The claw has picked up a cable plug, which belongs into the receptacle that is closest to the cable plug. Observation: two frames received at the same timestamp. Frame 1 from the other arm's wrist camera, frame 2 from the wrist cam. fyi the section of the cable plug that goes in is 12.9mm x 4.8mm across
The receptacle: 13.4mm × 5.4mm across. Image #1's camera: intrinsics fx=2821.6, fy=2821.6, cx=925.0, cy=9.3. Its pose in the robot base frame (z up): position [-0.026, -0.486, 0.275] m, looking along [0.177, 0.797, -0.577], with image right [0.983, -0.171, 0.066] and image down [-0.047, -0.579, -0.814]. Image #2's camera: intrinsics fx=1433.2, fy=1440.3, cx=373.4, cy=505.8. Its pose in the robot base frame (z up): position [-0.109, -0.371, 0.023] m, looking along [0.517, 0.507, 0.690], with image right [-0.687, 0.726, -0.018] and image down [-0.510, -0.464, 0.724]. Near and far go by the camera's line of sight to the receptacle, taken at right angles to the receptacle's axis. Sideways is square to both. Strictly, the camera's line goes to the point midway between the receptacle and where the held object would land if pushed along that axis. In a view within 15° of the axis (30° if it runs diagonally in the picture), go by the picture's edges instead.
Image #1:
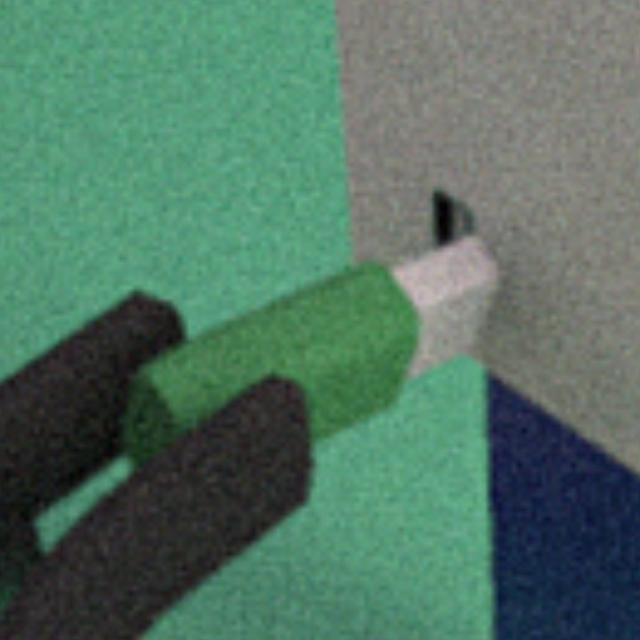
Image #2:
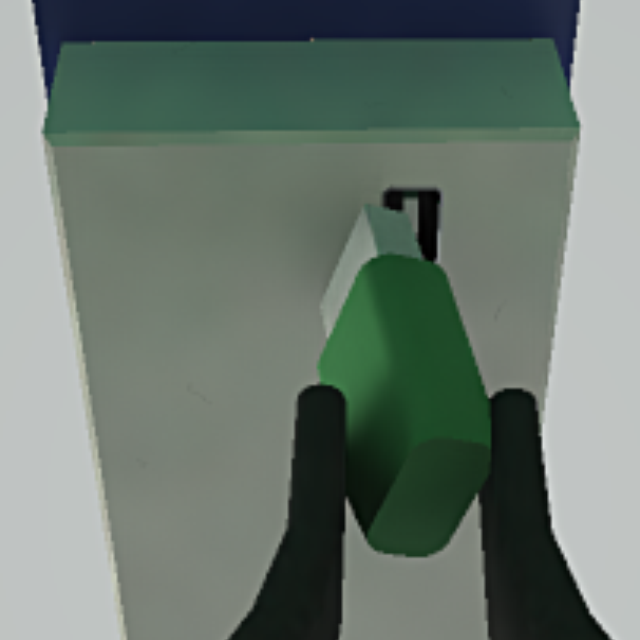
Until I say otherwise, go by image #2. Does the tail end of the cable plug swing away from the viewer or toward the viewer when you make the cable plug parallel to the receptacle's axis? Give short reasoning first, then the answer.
If it were straight, the cable plug would be seen about 34° from end-on
It's seen about 38° from end-on
Its tail end leans 38 - 34 = 4° away from the viewer, so its tip points toward the viewer
Answer: Toward
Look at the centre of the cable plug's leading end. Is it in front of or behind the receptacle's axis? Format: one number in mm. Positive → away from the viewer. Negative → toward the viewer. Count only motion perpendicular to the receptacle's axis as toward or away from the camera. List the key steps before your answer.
Image #2: tip at (363, 260), receptacle at (410, 248)
Image #1: tip at (472, 292), receptacle at (454, 255)
Let g be the gap along the axis, d the offset away from image #2's camera, and s the offset to the right in image #2
s ≈ -4.8 mm
In image #2 it looks 0.6 mm out along the axis: 0.56 g + 0.83 d + 0.02 s = 0.6
In image #1 it looks 0.4 mm out along the axis: 0.87 g - 0.33 d + 0.37 s = 0.4
Solving: g = 2.2 mm, d = -0.7 mm
Answer: -0.7
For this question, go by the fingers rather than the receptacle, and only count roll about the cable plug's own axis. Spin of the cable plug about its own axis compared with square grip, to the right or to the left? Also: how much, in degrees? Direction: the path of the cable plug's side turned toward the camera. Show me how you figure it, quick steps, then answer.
Across its tip, its midline runs from (340, 255) to (385, 265)
Square in the fingers, that would run from (339, 263) to (387, 258)
So it's rolled about 20° to the right
Answer: 20° right
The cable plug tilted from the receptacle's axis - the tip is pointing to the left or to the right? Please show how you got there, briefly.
Tip at (363, 260)
30 mm back along its center line: (423, 475)
If it were straight, that would be at (380, 465)
The difference has a component of 40.8 px to the right
At about 11.9 px/mm, that's 40.8 / 11.9 = 3.4 mm
Its tail end leans asin(3.4 / 30) = 7° that way, so its tip points to the left
Answer: Left
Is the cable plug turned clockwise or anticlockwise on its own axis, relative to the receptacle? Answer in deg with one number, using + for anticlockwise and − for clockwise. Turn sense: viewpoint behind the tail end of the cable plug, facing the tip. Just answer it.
-20
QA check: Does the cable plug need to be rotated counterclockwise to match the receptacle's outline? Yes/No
Yes
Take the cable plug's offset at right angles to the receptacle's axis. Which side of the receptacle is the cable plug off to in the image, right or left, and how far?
Left, 4.8 mm
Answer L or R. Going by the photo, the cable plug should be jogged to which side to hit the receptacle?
R
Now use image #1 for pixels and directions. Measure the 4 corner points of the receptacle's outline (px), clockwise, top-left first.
(432, 186), (472, 212), (476, 323), (437, 296)
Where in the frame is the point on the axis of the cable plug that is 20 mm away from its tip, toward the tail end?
(282, 378)
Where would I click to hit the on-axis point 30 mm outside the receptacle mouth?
(192, 419)
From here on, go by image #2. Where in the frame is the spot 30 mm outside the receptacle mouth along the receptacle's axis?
(435, 447)
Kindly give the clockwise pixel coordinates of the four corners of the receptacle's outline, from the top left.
(385, 189), (440, 188), (433, 303), (381, 304)
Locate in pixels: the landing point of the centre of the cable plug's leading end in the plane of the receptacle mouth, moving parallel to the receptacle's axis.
(362, 247)
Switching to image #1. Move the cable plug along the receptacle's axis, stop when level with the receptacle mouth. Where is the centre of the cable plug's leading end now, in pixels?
(490, 280)
